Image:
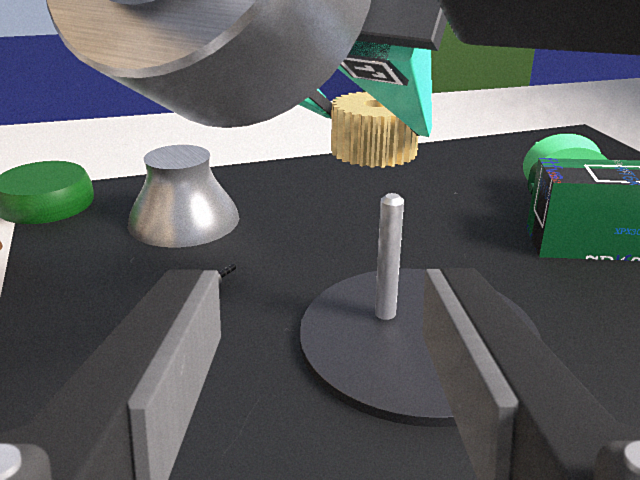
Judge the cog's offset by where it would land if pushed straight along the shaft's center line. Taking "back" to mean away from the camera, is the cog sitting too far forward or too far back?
too far back
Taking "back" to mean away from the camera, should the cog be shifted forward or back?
forward
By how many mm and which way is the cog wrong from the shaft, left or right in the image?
8.9 mm left
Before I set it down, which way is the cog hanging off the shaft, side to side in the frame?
Left
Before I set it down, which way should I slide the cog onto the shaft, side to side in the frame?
Right
